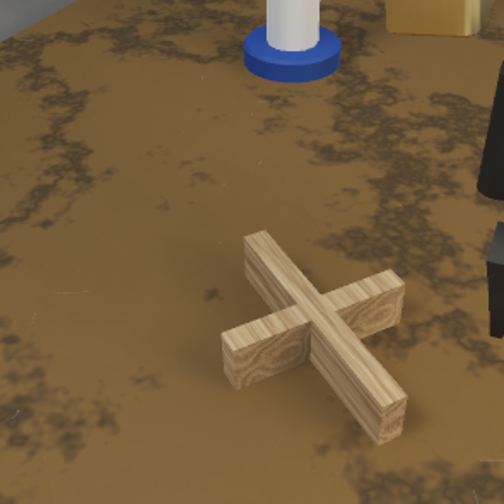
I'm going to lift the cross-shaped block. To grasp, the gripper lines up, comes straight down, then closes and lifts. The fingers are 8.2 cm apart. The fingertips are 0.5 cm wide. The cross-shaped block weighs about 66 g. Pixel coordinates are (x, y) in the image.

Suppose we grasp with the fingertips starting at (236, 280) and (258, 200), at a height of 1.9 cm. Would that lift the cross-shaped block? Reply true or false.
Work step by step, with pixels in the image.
Way in: clear.
The fingers overlap it by 1.2 cm from their tips.
They only catch its edge, so the first finger pushes it aside.
Answer: false
